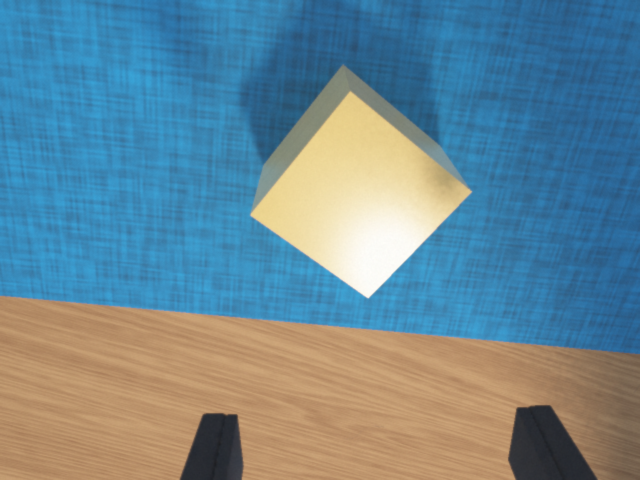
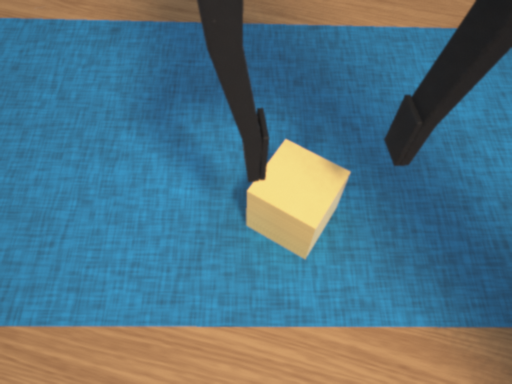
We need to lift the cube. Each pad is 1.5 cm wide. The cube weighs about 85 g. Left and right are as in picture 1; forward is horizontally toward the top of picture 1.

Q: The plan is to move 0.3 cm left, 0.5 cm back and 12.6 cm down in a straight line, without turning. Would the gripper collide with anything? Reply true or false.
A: true
